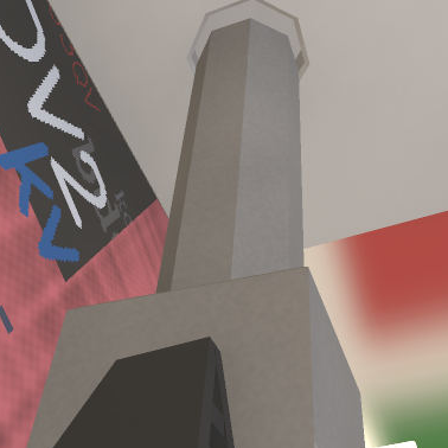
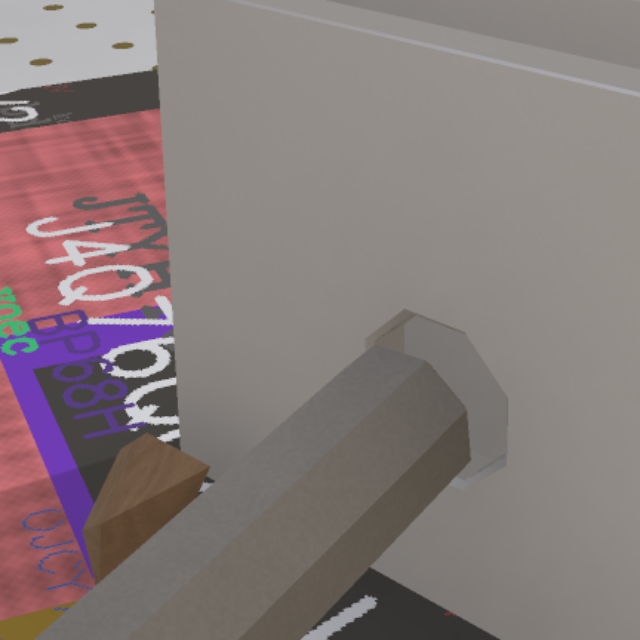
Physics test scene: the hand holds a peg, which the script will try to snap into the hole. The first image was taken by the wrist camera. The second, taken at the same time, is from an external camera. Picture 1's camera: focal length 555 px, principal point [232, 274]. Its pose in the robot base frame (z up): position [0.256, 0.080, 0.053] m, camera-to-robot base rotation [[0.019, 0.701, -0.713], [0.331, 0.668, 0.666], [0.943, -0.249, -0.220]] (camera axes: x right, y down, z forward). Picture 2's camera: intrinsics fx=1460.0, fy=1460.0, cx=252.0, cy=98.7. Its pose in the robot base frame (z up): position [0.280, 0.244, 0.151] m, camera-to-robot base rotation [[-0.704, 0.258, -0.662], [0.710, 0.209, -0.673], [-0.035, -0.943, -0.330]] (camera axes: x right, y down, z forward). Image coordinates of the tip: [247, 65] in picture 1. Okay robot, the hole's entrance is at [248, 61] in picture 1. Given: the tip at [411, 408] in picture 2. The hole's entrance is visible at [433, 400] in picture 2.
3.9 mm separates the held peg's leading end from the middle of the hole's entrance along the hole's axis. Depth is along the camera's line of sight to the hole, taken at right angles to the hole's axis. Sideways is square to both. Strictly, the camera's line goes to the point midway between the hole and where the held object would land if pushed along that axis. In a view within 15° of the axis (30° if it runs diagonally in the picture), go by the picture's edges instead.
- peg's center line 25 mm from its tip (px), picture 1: [242, 138]
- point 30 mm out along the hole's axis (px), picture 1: [254, 131]
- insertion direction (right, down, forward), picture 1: [-0.02, -0.70, 0.71]
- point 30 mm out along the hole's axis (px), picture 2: [288, 492]
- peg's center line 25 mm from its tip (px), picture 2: [304, 510]
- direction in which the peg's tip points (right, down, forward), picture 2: [0.63, -0.38, 0.68]
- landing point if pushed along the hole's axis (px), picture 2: [428, 397]
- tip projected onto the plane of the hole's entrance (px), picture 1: [247, 57]

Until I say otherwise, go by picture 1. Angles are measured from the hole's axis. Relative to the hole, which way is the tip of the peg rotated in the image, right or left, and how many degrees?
Right, 5.2 degrees

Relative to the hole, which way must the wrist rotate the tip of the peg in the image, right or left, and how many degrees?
Left, 5.2 degrees

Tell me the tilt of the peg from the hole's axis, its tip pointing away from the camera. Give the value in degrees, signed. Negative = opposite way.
-6.8

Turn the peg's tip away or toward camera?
away

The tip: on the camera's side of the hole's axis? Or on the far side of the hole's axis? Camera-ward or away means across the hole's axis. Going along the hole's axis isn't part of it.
camera's side

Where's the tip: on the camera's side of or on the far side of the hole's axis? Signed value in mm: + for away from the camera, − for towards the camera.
-0.9
